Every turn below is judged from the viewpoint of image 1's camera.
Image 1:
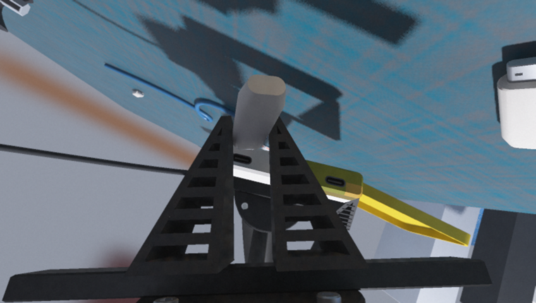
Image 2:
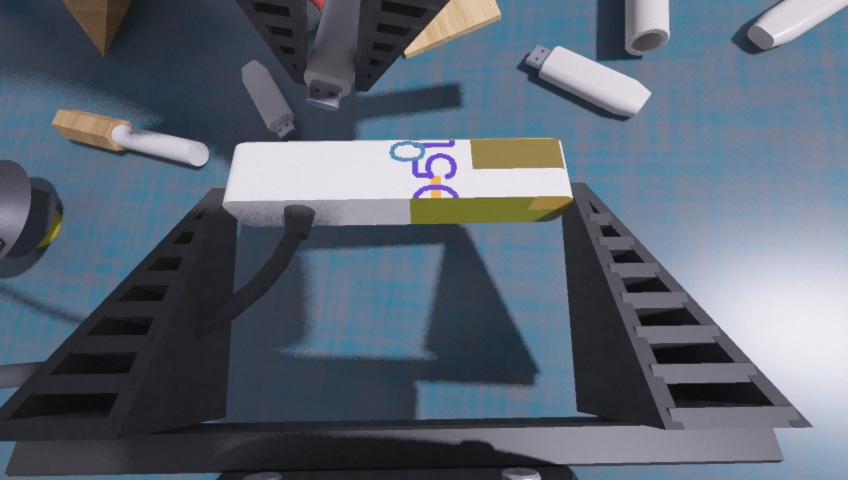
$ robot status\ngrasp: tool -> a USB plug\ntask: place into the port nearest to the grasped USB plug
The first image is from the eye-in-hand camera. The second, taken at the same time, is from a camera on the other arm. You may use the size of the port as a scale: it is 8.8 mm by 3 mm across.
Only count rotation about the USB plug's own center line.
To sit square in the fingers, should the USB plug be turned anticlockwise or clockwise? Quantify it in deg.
0°
